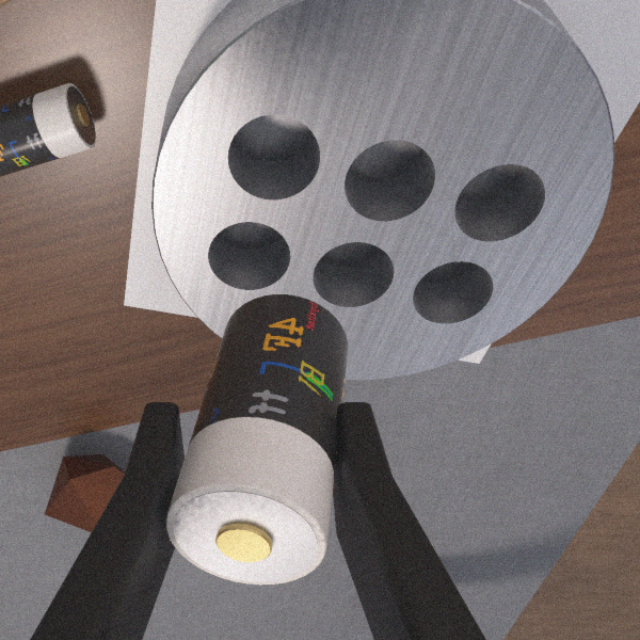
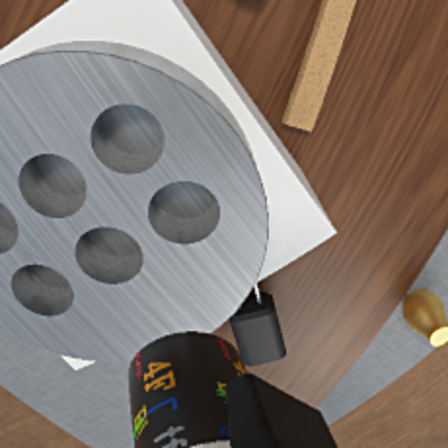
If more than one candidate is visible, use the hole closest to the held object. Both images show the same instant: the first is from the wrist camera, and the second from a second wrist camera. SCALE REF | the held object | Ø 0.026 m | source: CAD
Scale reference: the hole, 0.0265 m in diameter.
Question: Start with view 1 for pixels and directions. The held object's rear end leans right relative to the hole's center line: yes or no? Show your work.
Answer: Tip at (285, 345)
50 mm back along its center line: (244, 539)
If it were straight, that would be at (293, 555)
The difference has a component of 47.8 px left
At about 6.22 px/mm, that's 47.8 / 6.22 = 7.7 mm
Its rear end leans asin(7.7 / 50) = 9° that way, so its tip points right
=> No

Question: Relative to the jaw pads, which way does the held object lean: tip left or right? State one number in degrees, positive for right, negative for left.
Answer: 9

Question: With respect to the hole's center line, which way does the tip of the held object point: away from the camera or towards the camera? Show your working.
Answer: If it were straight, the held object would be seen about 43° from end-on
It's seen about 39° from end-on
Its rear end leans 43 - 39 = 4° towards the camera, so its tip points away from the camera
=> Away

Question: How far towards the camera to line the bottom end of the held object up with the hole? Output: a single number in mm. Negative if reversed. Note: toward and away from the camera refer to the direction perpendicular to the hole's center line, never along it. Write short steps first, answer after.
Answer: View 1: tip at (285, 345), hole at (274, 159)
View 2: tip at (185, 373), hole at (184, 213)
Let g be the gap along the axis, d the offset away from view 1's camera, and s the offset to the right in view 1
s ≈ 1.3 mm
In view 1 it looks 36.7 mm out along the axis: 0.48 g + 0.87 d - 0.01 s = 36.7
In view 2 it looks 38.9 mm out along the axis: 0.44 g - 0.55 d + 0.71 s = 38.9
Solving: g = 82.3 mm, d = -3.2 mm
=> -3.2
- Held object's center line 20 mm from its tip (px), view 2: (200, 431)
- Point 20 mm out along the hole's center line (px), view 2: (182, 239)
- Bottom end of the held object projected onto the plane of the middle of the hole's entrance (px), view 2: (189, 221)
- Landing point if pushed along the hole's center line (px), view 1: (278, 147)
